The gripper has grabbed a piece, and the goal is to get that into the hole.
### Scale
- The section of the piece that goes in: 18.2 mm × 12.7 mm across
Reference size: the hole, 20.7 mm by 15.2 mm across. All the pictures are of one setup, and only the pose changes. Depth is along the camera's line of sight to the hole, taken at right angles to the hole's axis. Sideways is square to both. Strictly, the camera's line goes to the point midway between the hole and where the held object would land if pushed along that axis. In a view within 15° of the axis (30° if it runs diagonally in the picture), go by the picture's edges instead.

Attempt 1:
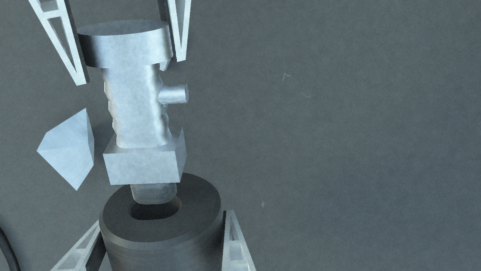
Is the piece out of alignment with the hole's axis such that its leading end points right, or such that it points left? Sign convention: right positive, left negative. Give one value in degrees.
0.0
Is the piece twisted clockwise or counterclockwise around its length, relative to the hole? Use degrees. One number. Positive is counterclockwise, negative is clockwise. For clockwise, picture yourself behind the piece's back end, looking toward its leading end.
-2.1
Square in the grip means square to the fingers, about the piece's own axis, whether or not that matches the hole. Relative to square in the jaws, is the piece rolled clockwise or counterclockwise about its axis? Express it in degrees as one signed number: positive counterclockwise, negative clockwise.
-26.4
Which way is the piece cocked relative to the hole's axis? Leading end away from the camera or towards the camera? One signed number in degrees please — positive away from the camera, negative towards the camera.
0.0
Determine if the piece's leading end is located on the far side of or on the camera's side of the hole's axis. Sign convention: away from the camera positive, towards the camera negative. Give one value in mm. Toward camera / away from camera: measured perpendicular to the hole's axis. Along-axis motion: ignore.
1.5
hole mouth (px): (154, 206)

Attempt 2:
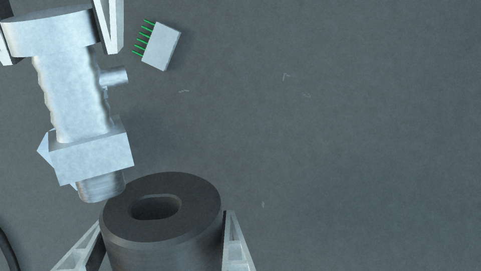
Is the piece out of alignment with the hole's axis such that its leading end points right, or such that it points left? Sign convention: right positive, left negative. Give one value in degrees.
1.2
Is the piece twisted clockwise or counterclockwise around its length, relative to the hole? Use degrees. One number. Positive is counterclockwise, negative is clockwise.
21.8
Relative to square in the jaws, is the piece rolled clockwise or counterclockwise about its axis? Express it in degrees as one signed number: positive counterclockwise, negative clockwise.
21.8
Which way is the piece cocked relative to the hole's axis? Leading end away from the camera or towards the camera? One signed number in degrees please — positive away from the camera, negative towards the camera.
-3.7
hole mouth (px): (154, 206)

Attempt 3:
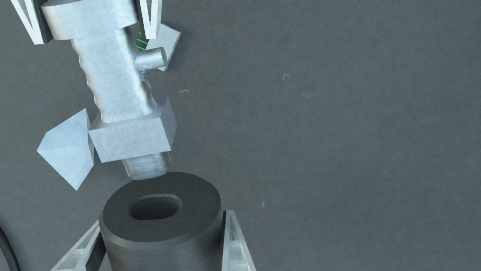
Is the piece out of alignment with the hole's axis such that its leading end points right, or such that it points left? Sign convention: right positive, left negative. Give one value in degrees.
7.4
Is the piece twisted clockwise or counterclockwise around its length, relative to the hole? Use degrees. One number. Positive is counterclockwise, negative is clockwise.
0.0
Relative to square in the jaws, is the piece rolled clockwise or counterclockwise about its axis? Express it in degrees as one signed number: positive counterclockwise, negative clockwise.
0.0
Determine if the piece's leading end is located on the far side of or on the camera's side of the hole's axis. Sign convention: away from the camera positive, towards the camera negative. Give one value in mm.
2.2
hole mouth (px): (154, 206)

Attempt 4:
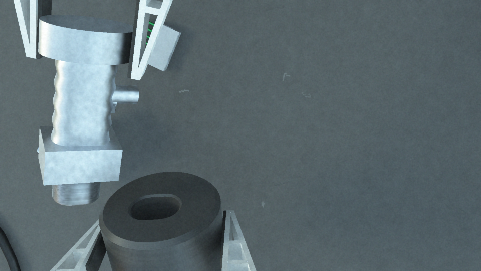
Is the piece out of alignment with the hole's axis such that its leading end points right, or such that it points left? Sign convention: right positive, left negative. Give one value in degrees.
-17.0
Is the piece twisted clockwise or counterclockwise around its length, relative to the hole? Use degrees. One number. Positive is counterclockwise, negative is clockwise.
26.0
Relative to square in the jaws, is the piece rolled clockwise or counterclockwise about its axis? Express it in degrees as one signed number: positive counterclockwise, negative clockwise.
26.0
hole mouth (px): (154, 206)

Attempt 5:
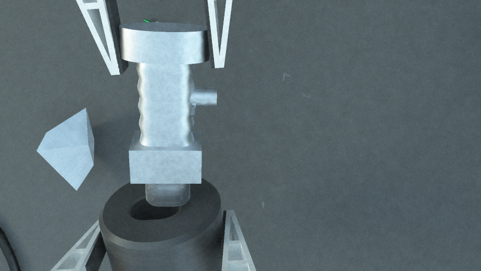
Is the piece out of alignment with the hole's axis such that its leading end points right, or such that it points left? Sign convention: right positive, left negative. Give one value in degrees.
-8.1
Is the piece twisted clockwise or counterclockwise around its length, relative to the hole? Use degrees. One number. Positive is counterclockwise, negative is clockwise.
4.9
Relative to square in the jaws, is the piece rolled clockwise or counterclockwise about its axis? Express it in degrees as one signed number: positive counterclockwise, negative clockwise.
5.2
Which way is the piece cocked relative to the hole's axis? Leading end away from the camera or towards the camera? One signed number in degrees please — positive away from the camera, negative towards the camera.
-4.1
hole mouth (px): (154, 206)
